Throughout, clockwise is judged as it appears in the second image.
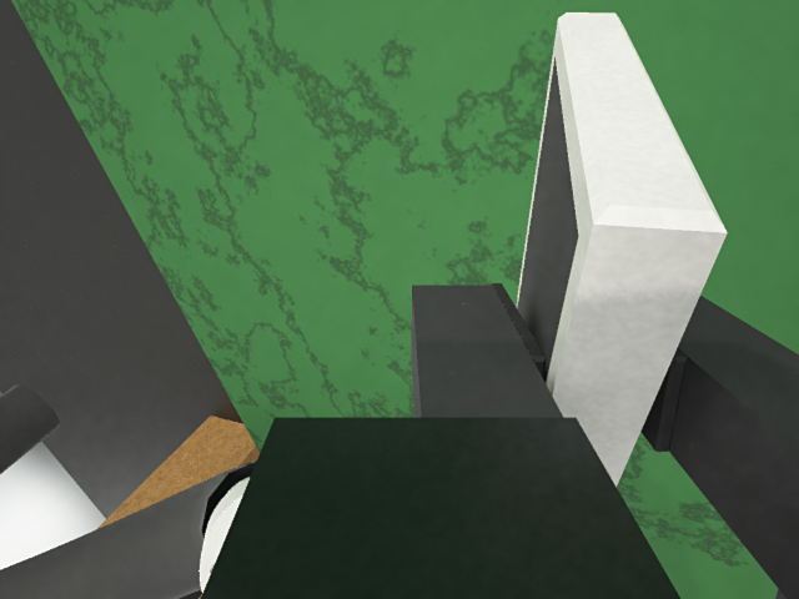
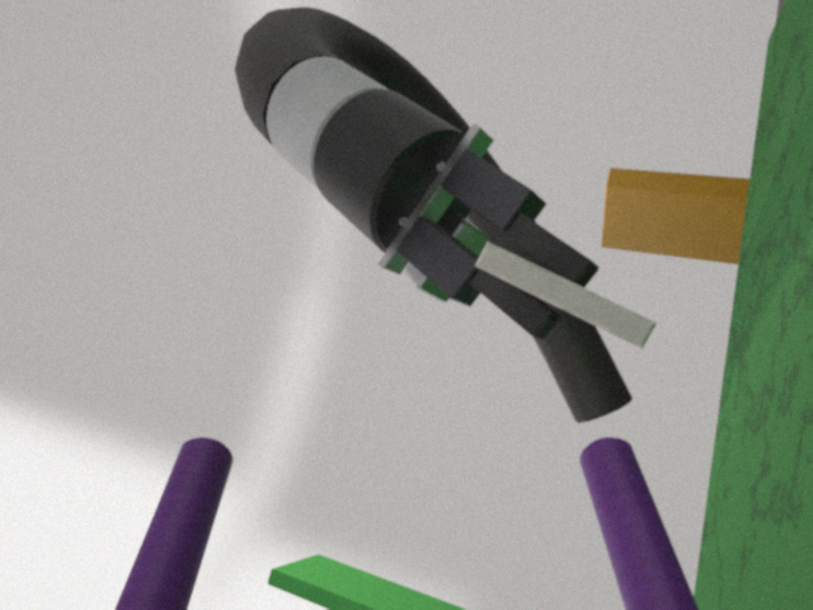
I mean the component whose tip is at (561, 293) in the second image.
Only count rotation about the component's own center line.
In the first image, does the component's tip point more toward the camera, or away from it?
Away

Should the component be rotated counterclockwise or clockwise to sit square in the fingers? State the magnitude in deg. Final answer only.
Clockwise, 10°
